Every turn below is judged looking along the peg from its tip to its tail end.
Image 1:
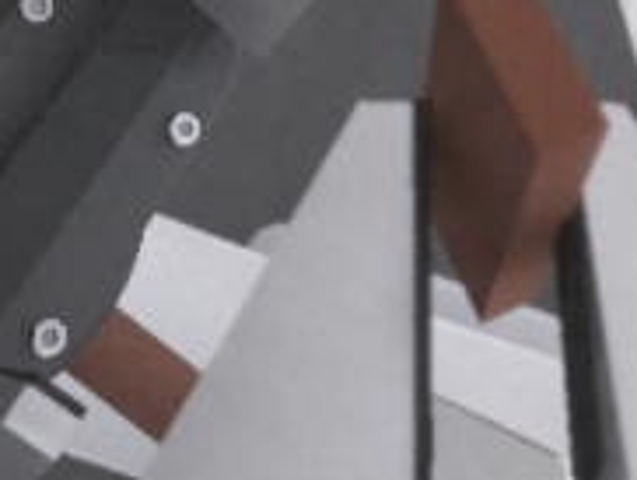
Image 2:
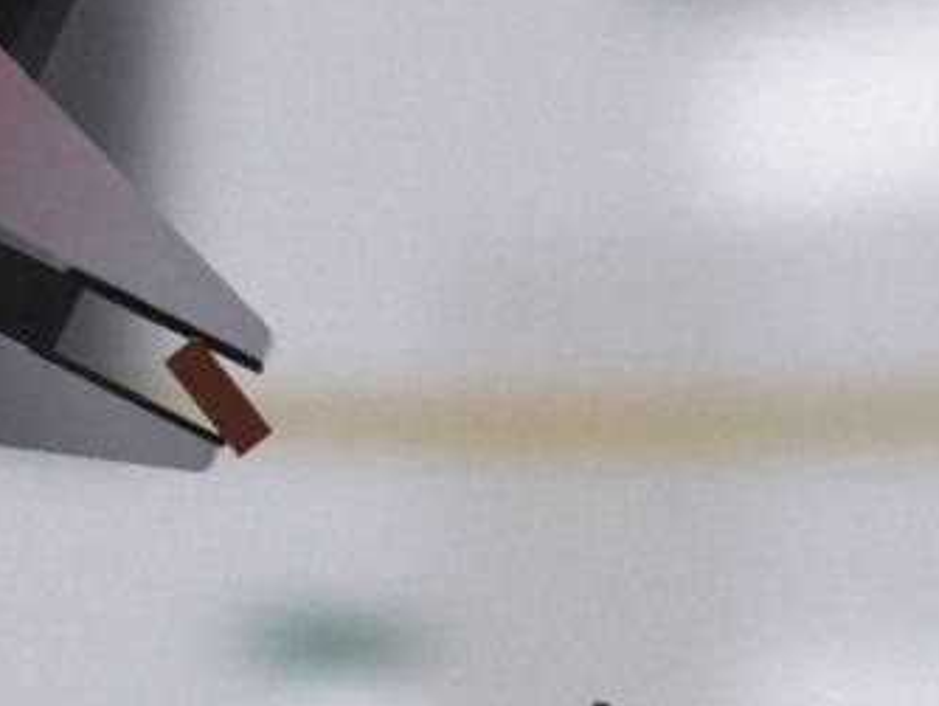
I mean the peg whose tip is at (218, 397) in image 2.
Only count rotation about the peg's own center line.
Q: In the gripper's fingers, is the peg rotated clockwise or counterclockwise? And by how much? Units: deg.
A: clockwise, 25°
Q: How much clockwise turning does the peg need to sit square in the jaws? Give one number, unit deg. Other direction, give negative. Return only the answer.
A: -25
